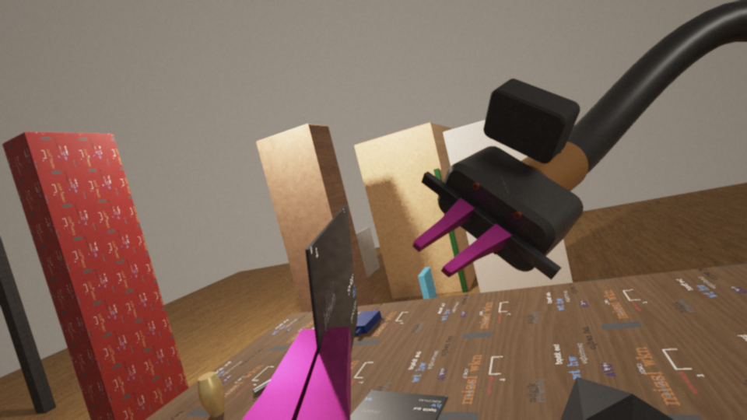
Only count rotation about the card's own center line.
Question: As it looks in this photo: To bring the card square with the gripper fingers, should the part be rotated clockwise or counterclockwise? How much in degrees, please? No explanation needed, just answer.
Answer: 0°
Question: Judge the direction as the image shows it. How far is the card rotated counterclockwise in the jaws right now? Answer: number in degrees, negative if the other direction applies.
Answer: 0
